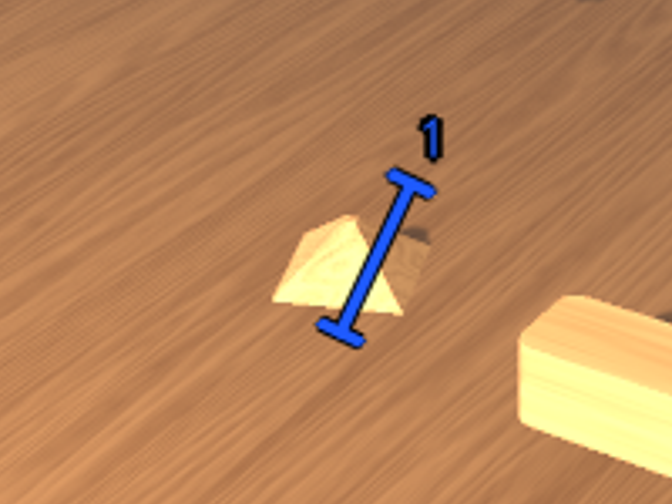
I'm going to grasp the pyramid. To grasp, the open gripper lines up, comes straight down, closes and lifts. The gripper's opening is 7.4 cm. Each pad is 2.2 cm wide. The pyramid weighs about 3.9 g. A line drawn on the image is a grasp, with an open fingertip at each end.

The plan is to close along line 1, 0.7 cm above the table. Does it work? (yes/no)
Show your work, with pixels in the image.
Open fingertips: [340, 332] and [411, 183]
Way in: clear.
The fingers overlap it by 0.8 cm from their tips.
They meet a corner or a slope.
That's too steep for friction to hold.
Answer: no
